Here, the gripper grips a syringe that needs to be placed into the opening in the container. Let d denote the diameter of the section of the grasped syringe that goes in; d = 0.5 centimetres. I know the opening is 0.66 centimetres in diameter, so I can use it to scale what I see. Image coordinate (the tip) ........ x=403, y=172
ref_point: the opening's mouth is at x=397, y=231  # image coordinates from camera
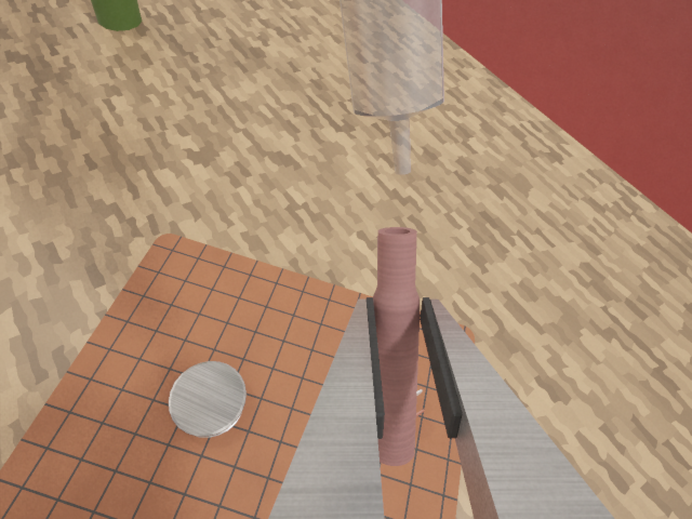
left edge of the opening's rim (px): x=384, y=231
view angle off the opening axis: 77 degrees

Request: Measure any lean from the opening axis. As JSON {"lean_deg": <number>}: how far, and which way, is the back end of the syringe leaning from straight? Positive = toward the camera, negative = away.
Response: {"lean_deg": 13}
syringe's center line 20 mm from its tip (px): x=396, y=89

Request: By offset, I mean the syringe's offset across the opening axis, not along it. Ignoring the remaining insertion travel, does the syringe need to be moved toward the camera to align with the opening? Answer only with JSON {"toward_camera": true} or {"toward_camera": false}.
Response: {"toward_camera": true}

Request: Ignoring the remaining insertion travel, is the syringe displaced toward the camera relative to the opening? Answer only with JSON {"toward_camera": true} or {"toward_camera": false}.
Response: {"toward_camera": false}
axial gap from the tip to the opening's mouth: 15 mm
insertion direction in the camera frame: [0.02, 0.96, 0.29]
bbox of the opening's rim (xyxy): [384, 228, 410, 234]

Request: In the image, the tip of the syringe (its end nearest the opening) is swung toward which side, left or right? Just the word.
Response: right

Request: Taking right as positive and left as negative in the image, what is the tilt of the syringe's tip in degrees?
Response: 5°
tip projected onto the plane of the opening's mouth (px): x=401, y=229
